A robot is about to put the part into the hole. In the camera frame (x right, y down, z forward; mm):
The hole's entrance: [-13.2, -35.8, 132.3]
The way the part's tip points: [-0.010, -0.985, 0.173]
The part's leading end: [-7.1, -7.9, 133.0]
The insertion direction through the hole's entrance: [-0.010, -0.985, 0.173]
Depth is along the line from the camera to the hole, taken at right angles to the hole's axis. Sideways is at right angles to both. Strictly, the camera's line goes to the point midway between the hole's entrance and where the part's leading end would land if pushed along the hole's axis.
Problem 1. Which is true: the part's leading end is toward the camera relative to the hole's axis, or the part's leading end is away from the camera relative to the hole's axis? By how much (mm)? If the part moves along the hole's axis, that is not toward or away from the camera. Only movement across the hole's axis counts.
away, 5 mm

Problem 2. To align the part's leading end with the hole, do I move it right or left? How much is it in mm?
left, 6 mm

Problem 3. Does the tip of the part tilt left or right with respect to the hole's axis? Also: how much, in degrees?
0°
